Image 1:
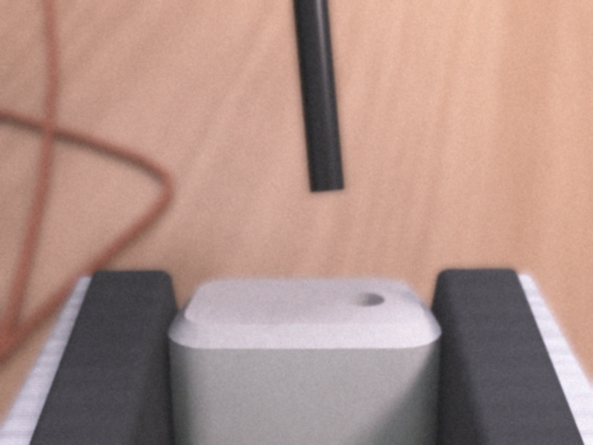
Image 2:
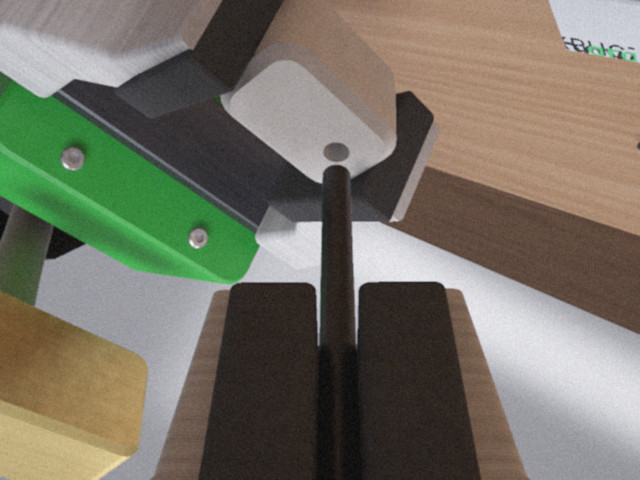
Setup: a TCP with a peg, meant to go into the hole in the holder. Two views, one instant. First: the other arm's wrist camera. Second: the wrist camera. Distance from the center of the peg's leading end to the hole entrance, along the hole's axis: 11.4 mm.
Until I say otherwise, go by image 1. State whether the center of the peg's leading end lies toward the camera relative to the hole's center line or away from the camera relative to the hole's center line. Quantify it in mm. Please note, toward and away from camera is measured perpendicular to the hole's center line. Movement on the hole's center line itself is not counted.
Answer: away, 4 mm
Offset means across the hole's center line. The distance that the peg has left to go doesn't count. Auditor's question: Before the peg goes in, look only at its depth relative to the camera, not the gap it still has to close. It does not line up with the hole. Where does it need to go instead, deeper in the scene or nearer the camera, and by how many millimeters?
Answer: Nearer the camera, 4 mm
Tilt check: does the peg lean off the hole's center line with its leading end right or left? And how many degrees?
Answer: right, 5.5 degrees
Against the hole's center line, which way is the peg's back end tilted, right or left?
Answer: left
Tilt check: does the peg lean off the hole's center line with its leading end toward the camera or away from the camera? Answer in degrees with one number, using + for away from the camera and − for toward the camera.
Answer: -8.1
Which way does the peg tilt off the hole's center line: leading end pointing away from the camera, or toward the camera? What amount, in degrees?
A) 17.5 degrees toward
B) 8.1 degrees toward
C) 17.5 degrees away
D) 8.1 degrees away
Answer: B
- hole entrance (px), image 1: [364, 299]
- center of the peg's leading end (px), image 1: [327, 191]
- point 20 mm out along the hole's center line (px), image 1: [367, 116]
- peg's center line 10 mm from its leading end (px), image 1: [319, 103]
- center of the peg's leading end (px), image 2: [336, 176]
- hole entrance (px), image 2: [336, 152]
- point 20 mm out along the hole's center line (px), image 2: [329, 245]
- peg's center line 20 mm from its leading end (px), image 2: [337, 269]
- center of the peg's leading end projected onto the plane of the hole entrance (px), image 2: [339, 125]
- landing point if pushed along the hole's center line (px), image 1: [327, 287]
